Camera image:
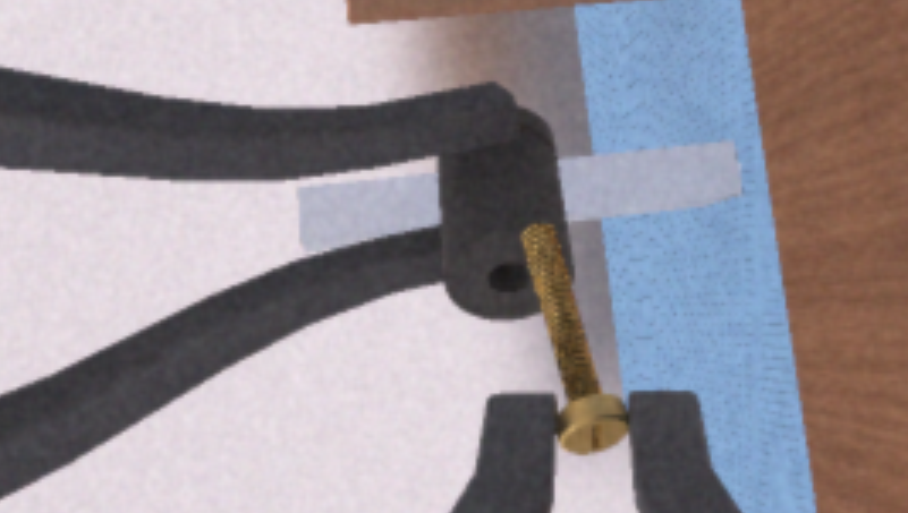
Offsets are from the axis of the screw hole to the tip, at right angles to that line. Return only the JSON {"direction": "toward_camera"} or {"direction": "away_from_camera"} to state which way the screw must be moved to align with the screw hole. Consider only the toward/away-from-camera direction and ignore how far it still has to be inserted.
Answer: {"direction": "away_from_camera"}
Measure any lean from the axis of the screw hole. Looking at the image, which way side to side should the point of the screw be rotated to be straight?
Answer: Right
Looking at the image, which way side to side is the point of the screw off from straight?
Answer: Left
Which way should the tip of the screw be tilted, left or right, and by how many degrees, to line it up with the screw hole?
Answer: Right, 7.1 degrees
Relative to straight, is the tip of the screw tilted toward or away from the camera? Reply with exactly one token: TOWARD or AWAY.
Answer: TOWARD
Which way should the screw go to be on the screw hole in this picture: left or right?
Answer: left
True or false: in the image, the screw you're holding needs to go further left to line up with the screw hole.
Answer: True
